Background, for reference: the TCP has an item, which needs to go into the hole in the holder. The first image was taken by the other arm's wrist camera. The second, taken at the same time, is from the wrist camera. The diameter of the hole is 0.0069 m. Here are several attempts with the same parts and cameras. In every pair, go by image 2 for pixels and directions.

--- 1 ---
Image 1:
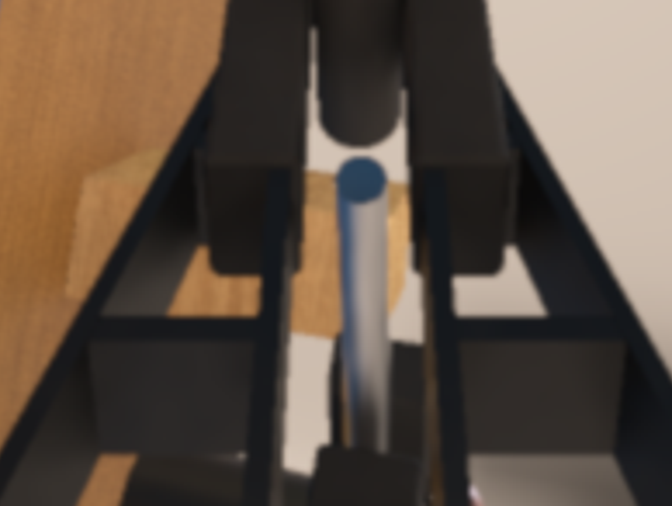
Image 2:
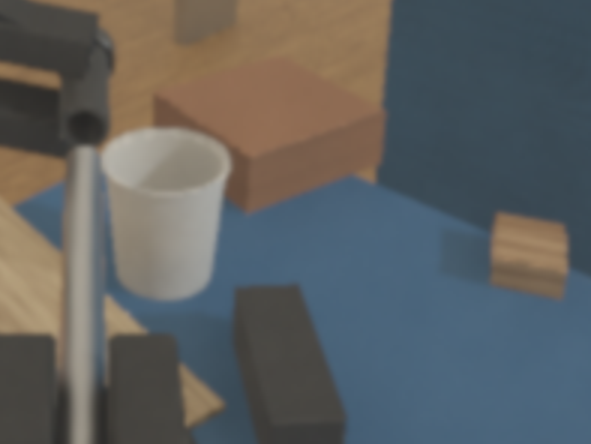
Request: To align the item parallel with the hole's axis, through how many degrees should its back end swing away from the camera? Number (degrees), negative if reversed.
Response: 0.0

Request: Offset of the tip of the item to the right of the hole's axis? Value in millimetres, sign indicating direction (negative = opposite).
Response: -0.1

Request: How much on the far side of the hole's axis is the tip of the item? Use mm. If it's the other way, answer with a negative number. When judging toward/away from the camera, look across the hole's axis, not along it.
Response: -0.1
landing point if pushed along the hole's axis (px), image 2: (84, 128)

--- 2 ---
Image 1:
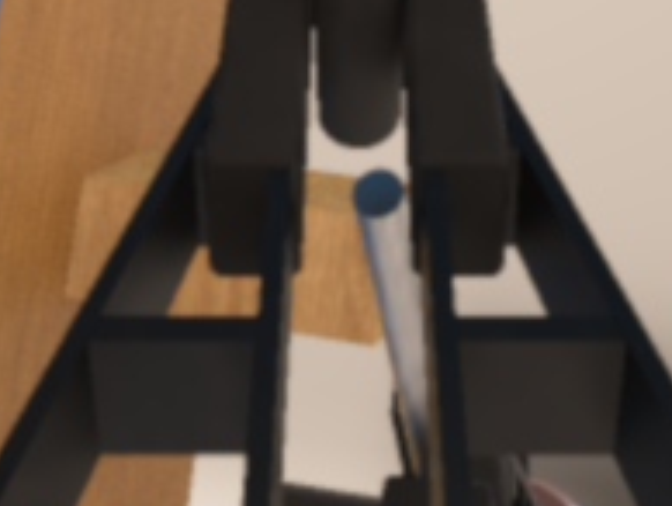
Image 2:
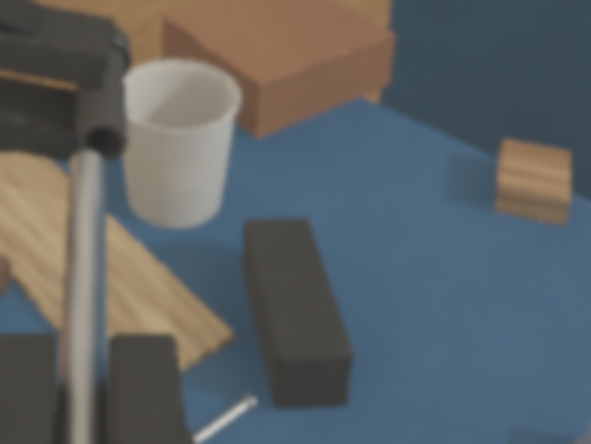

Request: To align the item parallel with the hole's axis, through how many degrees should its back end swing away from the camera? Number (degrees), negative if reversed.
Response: +7.8

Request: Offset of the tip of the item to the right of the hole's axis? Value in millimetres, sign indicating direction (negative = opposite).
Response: -2.5

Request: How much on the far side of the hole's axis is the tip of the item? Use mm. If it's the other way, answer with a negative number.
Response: -2.4
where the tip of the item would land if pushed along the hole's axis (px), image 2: (87, 132)
